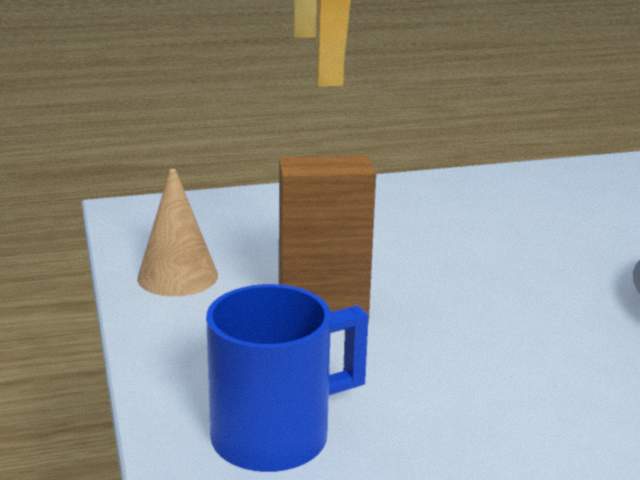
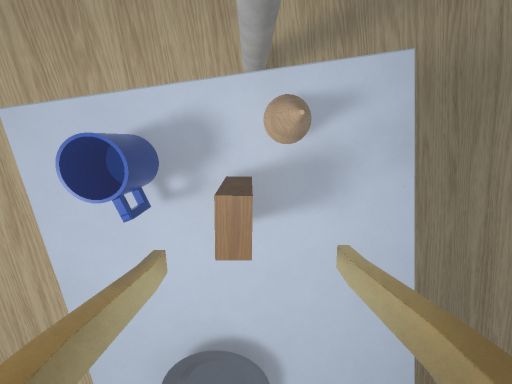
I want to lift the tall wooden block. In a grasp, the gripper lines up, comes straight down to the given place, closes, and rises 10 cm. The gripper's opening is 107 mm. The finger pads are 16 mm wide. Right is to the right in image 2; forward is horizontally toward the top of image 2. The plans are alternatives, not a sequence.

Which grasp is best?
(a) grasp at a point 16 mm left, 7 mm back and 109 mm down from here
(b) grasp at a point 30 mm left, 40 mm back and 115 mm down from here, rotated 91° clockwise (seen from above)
(a)

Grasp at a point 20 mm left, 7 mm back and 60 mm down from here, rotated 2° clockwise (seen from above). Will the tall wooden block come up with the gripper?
No.

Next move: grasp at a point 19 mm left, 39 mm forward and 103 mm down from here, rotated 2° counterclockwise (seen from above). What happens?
The fingers miss it, and close on air.

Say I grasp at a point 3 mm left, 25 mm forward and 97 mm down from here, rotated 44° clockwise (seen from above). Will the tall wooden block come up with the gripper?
No.

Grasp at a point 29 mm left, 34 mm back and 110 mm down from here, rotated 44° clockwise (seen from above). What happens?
It slips out as the fingers close.

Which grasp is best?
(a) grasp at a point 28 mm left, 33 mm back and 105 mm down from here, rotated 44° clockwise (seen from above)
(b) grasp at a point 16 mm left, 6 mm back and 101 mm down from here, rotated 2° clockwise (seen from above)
(b)

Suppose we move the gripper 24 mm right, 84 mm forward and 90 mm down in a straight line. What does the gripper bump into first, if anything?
Nothing

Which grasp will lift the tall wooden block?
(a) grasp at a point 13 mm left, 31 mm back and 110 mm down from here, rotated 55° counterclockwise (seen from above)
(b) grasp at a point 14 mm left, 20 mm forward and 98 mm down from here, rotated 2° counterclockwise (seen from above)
(b)

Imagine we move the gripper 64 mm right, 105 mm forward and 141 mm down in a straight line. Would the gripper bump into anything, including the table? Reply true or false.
false
